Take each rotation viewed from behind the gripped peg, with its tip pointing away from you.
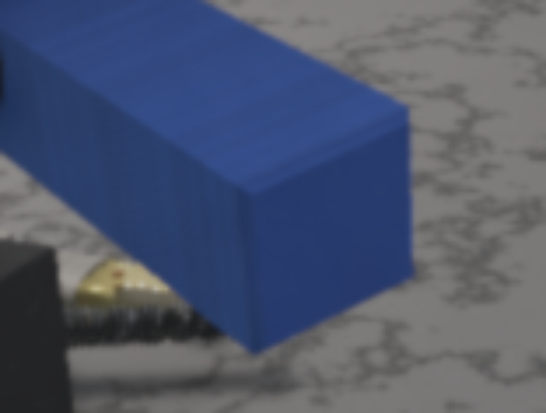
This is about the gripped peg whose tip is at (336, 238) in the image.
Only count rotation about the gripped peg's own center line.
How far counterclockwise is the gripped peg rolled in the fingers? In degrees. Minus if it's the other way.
-9
